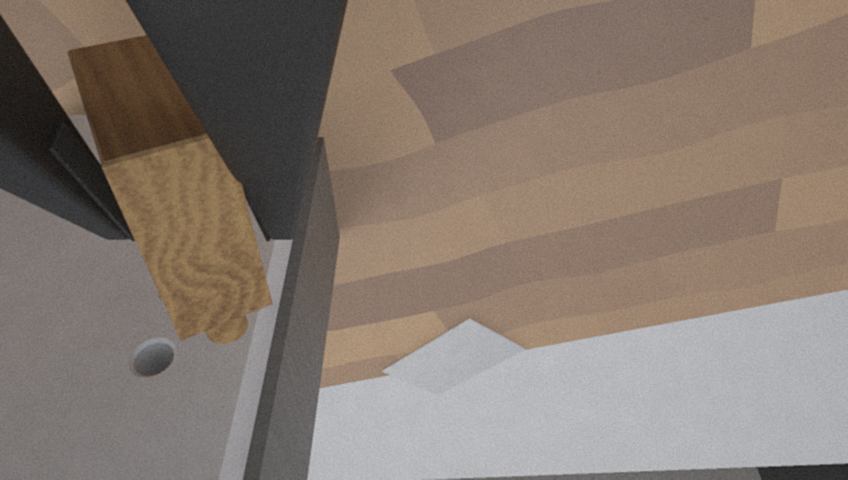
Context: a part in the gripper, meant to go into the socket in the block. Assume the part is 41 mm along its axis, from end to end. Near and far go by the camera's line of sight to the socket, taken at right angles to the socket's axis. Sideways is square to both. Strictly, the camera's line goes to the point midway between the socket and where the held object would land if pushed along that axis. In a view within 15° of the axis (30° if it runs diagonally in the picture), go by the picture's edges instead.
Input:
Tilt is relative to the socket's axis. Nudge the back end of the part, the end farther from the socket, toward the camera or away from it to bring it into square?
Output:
Toward the camera
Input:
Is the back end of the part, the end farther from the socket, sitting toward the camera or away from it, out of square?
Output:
Away from it
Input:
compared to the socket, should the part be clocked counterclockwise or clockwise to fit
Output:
clockwise
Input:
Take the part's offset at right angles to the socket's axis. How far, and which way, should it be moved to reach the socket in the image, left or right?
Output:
9.0 mm left
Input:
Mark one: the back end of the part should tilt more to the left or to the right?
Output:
left
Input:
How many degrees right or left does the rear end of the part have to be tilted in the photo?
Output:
3° left.
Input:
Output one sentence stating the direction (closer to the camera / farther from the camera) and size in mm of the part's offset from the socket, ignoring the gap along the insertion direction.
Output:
The part is 9.9 mm closer to the camera.
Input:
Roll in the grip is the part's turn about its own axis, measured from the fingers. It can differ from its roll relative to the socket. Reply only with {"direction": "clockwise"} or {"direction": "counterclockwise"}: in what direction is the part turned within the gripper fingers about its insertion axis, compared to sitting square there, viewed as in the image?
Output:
{"direction": "counterclockwise"}
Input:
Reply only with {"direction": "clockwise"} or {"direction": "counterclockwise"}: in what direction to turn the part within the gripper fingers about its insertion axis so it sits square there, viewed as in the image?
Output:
{"direction": "clockwise"}
